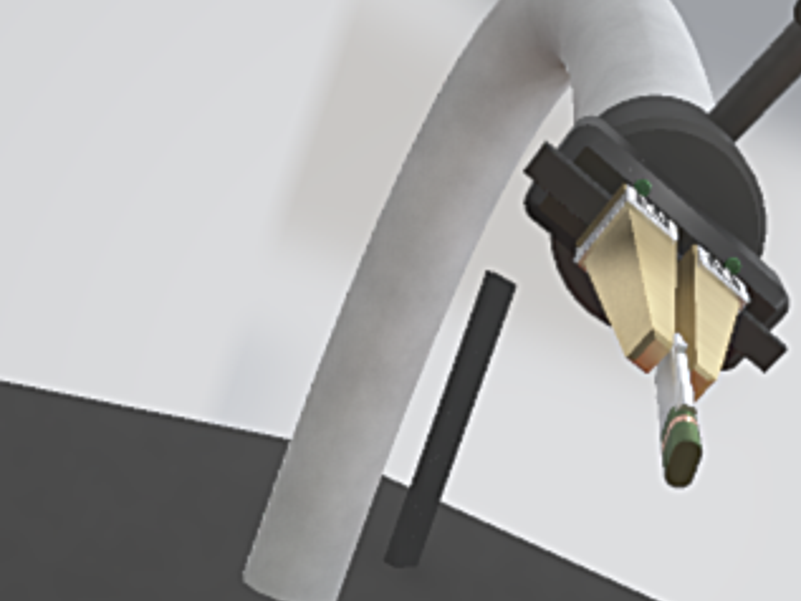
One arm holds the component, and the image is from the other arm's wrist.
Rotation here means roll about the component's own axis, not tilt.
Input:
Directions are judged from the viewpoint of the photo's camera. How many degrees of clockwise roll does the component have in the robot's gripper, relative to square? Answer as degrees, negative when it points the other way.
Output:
-24

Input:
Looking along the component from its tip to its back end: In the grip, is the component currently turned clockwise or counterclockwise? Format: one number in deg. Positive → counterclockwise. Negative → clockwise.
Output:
24

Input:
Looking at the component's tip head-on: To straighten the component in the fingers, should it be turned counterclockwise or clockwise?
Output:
clockwise

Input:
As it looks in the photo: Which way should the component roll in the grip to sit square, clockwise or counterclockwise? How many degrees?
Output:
clockwise, 24°
